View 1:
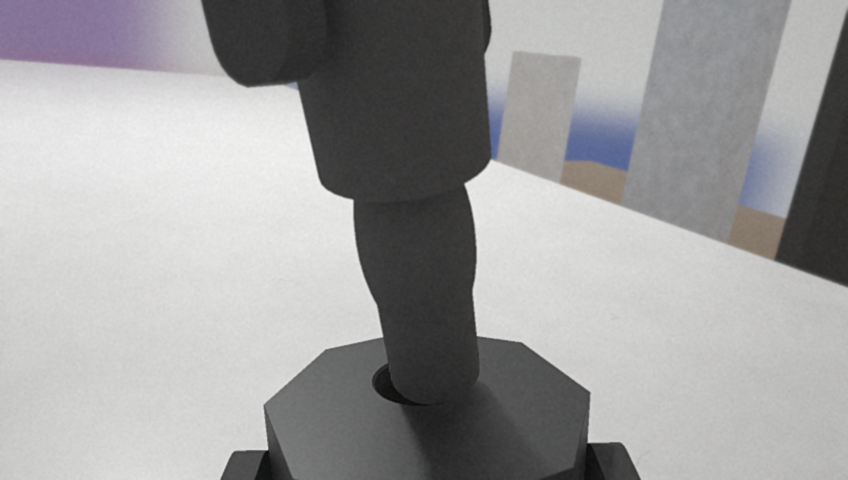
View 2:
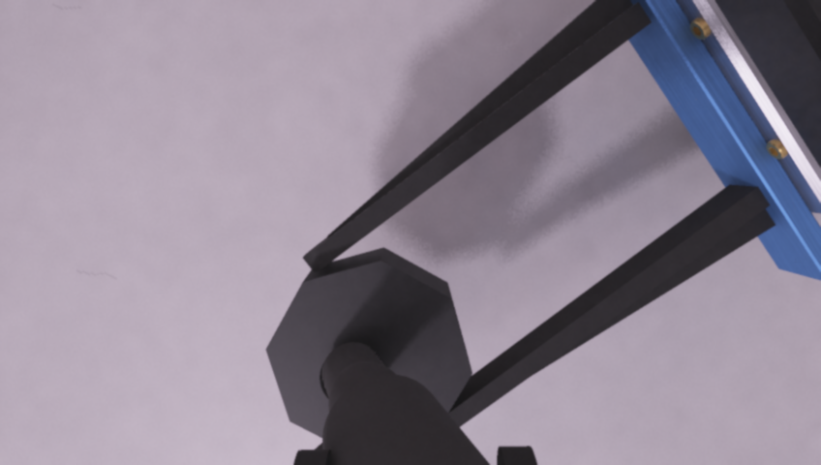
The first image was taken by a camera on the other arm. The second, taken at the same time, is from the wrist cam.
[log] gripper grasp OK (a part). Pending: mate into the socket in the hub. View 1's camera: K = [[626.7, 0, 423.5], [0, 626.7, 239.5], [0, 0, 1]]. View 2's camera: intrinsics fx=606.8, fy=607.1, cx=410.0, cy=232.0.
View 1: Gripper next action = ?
Tilt the part's back end 6° to the right and 14° further from the camera, pivoting on its leading end. Move the part 2.3 mm to the left and 1.5 mm further from the camera. Then push it straight in.
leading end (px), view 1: [435, 372]
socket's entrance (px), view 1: [421, 378]
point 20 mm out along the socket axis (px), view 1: [418, 260]
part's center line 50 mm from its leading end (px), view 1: [388, 53]
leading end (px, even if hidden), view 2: [351, 370]
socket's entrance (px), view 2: [352, 378]
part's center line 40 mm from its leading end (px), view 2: [389, 443]
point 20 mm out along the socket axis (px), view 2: [344, 417]
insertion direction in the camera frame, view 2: [0.00, -0.17, 0.99]
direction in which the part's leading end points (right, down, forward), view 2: [-0.26, -0.10, 0.96]
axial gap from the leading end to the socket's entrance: 1.9 mm
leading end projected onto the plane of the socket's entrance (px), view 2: [352, 367]
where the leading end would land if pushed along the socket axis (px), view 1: [436, 383]
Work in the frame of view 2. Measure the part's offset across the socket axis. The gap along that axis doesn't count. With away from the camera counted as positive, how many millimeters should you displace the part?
2.7 mm
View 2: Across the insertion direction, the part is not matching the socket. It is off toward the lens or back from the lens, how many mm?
Toward the lens, 2.7 mm.
